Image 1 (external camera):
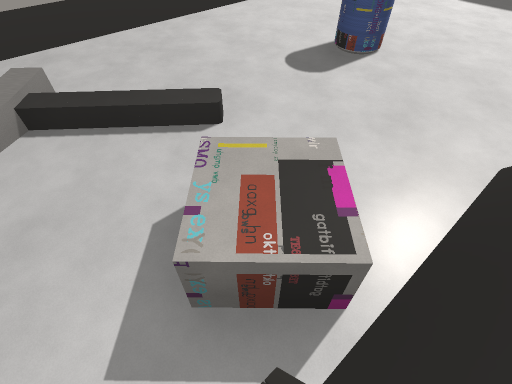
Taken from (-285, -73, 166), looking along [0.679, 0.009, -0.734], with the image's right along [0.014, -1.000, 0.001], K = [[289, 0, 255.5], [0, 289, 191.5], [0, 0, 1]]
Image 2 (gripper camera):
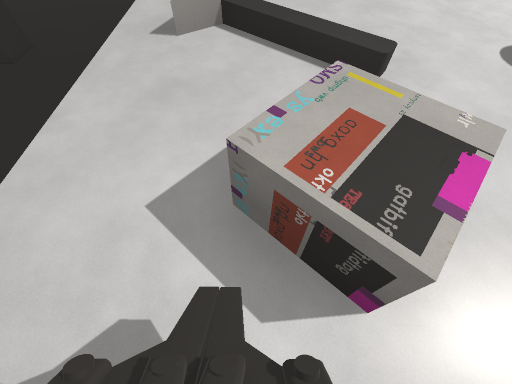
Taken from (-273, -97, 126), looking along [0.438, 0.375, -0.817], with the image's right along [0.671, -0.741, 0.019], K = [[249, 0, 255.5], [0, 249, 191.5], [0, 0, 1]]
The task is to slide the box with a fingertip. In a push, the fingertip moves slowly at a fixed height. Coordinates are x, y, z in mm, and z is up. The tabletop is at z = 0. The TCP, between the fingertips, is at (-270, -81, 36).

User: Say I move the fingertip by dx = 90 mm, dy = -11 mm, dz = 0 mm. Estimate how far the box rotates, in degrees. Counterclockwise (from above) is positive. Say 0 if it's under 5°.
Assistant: 18
